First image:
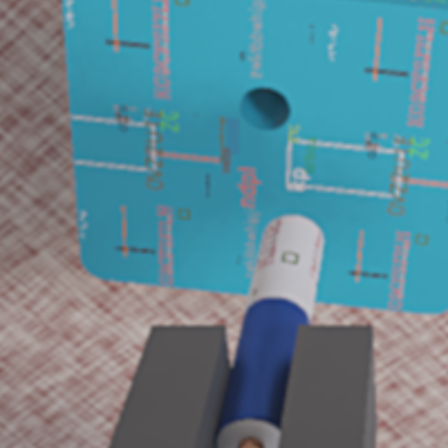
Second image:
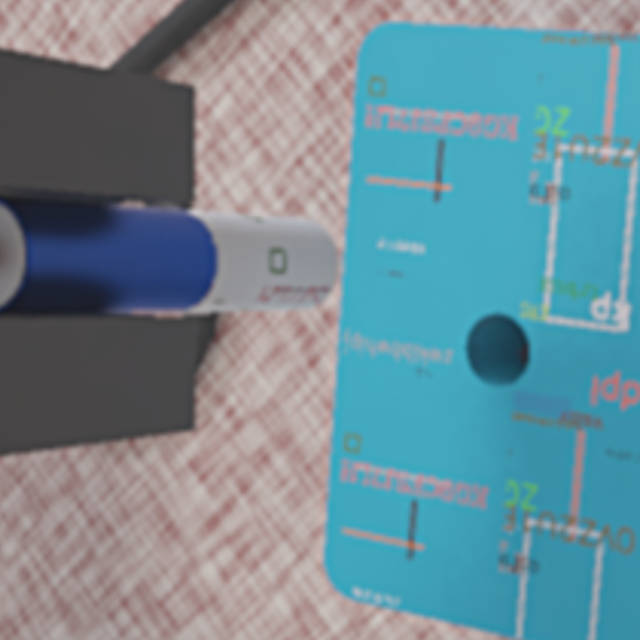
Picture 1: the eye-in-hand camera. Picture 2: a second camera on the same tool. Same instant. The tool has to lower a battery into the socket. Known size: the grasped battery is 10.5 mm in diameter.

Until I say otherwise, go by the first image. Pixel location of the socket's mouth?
[265, 108]
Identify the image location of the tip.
[293, 238]
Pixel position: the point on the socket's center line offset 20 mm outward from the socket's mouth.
[246, 161]
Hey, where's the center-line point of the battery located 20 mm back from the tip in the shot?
[277, 319]
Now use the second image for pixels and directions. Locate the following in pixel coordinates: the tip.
[303, 264]
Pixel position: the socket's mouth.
[497, 350]
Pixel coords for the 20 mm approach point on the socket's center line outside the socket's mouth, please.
[422, 361]
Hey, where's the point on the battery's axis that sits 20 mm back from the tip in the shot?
[181, 261]
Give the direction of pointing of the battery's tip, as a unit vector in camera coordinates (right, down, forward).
[0.37, -0.03, 0.93]
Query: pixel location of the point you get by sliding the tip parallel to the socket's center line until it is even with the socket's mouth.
[493, 258]
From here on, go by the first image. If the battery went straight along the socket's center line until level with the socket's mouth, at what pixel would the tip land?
[327, 108]
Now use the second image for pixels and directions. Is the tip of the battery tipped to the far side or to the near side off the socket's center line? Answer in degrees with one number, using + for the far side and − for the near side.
0
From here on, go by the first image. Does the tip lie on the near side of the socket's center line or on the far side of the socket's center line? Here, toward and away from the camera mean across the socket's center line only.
near side
